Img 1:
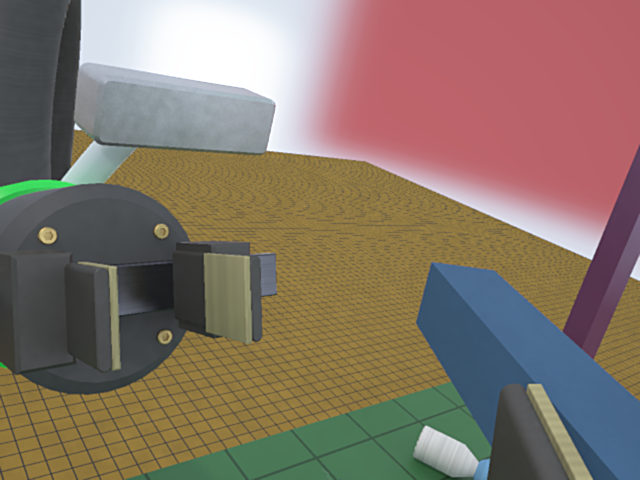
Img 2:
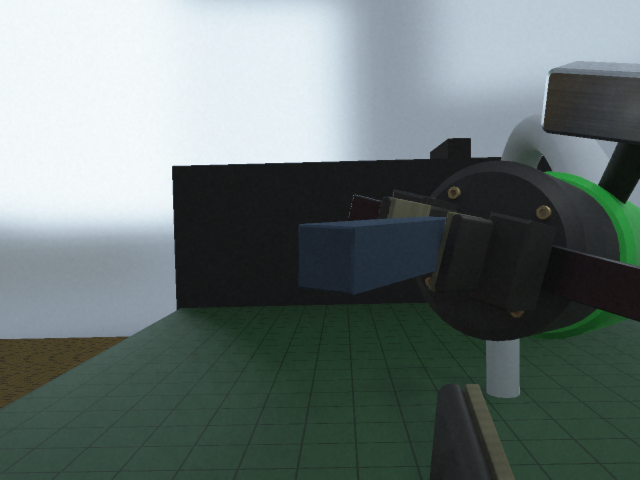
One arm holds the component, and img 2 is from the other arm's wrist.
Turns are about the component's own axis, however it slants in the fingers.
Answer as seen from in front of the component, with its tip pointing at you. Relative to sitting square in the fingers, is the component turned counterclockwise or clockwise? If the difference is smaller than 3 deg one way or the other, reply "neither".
counterclockwise
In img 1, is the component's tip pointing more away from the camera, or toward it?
away
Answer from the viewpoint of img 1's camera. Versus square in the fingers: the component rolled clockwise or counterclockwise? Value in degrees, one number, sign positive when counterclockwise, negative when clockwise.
-11
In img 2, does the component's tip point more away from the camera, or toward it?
toward
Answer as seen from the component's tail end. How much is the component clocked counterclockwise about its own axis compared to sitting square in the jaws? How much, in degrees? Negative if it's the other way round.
-11
